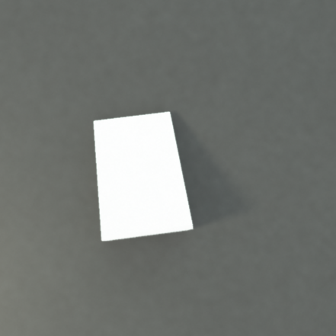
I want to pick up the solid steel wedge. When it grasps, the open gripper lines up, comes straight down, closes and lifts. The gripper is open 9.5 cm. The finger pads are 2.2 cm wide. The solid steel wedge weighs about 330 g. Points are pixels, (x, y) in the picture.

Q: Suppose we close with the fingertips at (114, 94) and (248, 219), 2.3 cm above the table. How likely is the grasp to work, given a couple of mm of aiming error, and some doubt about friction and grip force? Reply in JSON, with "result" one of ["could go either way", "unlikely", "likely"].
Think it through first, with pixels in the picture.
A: Way in: clear.
Between the pads: nothing. They close 0.5 cm short of it.
Answer: {"result": "unlikely"}
